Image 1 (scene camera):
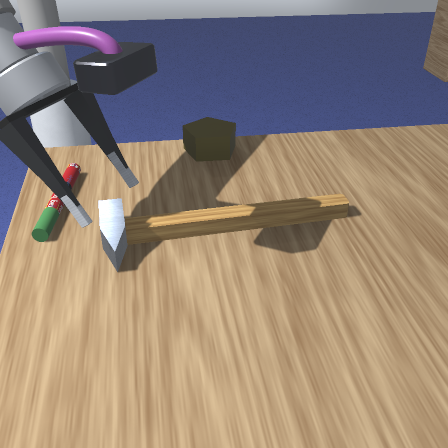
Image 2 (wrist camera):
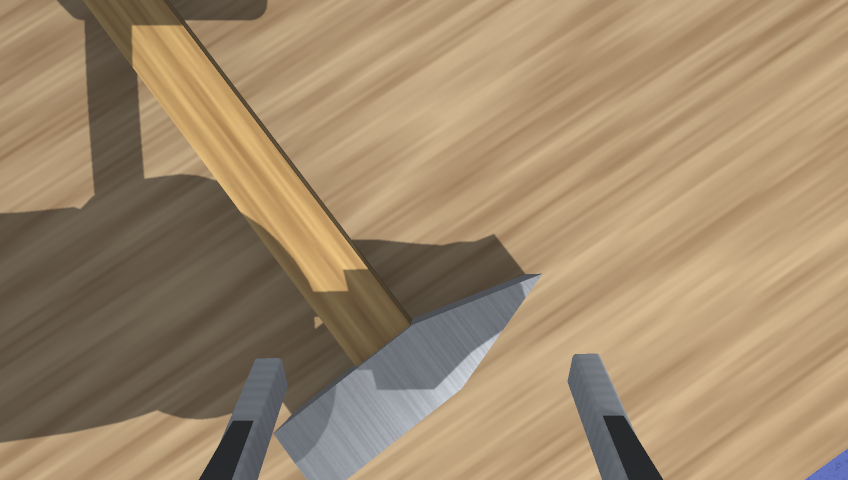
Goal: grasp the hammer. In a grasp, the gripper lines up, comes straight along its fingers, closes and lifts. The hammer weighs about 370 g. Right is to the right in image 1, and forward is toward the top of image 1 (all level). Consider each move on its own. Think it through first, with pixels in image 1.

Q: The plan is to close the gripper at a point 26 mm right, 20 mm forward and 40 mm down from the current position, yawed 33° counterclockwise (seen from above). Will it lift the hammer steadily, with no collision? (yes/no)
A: Open fingertips: [144, 209] and [147, 248]
Their height above the table: 8 mm
Way in: clear.
The fingers overlap it by 14 mm from their tips.
Width at the pads: 22 mm
Once gripped, the pads press on it head-on.
Weight: about 370 g
Center of mass: [132, 227]
The pads can hold that.
Answer: yes

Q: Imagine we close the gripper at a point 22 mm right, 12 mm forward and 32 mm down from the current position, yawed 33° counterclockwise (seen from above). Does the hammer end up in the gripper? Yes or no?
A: Open fingertips: [139, 207] and [142, 246]
Their height above the table: 16 mm
Way in: clear.
The fingers overlap it by 5 mm from their tips.
Width at the pads: 21 mm
Once gripped, the pads press on it head-on.
Weight: about 370 g
Center of mass: [132, 227]
The pads can hold that.
Answer: Yes

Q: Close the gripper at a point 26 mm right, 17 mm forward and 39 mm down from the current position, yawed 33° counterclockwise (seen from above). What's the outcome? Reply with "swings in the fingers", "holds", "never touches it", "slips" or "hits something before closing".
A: Open fingertips: [144, 210] and [147, 249]
Their height above the table: 9 mm
Way in: clear.
The fingers overlap it by 13 mm from their tips.
Width at the pads: 21 mm
Once gripped, the pads press on it head-on.
Weight: about 370 g
Center of mass: [132, 227]
The pads can hold that.
Answer: holds
